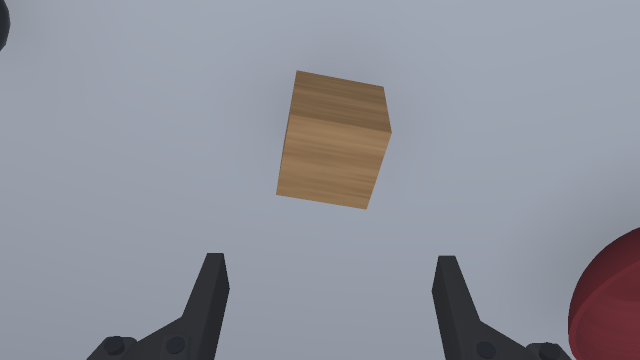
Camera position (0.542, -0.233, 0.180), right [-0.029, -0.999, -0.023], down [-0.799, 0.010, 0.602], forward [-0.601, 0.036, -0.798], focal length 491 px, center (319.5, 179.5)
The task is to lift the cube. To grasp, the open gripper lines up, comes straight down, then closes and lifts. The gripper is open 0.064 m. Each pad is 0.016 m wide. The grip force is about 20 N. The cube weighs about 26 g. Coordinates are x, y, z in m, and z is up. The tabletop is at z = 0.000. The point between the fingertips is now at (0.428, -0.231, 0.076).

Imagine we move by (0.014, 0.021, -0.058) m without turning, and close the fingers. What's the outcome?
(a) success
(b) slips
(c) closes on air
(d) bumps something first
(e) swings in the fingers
d

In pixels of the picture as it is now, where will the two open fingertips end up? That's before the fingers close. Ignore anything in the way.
(192, 135) and (358, 136)

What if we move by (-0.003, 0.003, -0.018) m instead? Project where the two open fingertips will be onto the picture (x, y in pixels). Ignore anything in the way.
(228, 239) and (416, 240)

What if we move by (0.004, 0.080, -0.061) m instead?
(57, 152) and (212, 153)
